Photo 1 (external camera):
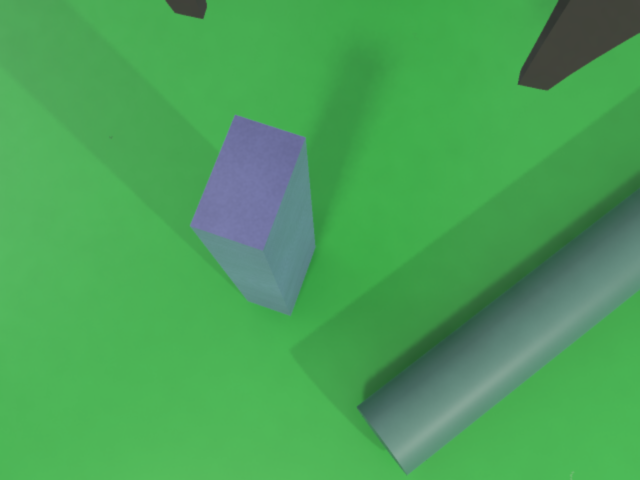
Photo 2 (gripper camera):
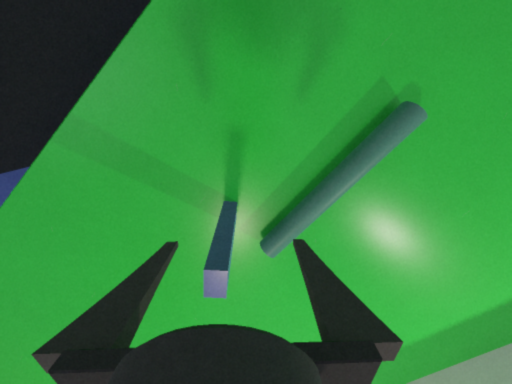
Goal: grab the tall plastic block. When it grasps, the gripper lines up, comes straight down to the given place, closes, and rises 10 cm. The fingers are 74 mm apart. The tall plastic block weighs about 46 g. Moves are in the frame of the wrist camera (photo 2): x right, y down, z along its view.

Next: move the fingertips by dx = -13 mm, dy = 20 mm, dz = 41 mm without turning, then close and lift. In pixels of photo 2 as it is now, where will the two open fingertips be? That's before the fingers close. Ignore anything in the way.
(183, 252) and (268, 251)

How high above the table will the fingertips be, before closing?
79 mm

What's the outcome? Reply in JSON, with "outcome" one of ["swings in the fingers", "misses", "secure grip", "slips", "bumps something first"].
{"outcome": "secure grip"}
